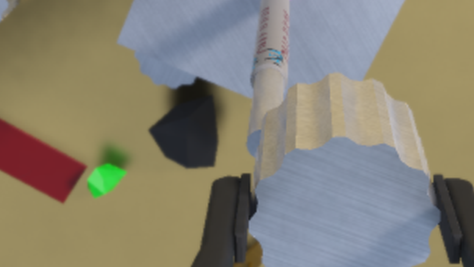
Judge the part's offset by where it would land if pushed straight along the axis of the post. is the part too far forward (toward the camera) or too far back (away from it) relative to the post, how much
too far forward, 6.7 mm
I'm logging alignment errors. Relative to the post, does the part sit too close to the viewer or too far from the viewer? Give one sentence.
It sits too close to the viewer.
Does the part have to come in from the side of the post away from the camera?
No
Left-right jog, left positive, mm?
12.5 mm
